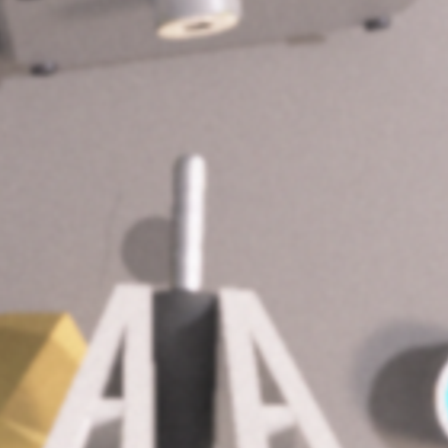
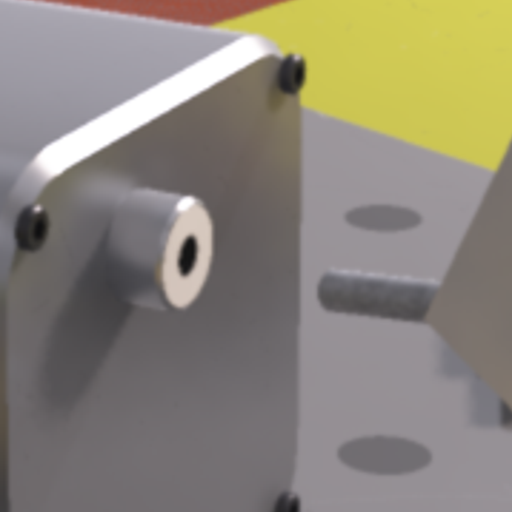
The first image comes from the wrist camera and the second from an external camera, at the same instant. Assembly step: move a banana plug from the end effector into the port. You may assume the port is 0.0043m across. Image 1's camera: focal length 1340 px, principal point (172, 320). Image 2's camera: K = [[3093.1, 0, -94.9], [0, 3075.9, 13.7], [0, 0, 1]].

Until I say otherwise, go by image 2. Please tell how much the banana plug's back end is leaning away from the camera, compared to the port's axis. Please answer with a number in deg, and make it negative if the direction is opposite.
-14
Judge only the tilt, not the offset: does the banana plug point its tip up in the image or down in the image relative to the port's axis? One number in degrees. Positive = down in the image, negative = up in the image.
4
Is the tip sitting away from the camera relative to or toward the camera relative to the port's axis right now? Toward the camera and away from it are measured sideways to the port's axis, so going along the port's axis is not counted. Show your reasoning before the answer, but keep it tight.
Image 2: tip at (326, 289), port at (187, 255)
Image 1: tip at (189, 157), port at (197, 26)
Let g be the gap along the axis, d the offset away from image 2's camera, and s the offset downward in image 2
s ≈ 0.6 mm
In image 2 it looks 13.4 mm out along the axis: 0.9 g + 0.44 d = 13.4
In image 1 it looks -3.5 mm across the axis (right is positive): 0.87 d - 0.5 s = -3.5
Solving: g = 16.7 mm, d = -3.7 mm
=> toward
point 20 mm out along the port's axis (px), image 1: (220, 179)
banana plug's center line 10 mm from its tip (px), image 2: (413, 300)
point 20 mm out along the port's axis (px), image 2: (374, 292)
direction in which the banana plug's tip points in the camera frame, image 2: [-0.70, -0.03, 0.71]
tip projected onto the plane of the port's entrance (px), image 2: (169, 258)
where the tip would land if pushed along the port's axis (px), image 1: (170, 28)
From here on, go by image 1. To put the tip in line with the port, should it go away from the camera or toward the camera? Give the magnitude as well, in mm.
away, 1.3 mm
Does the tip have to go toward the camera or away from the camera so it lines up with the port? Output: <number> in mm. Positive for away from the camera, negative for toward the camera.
1.3
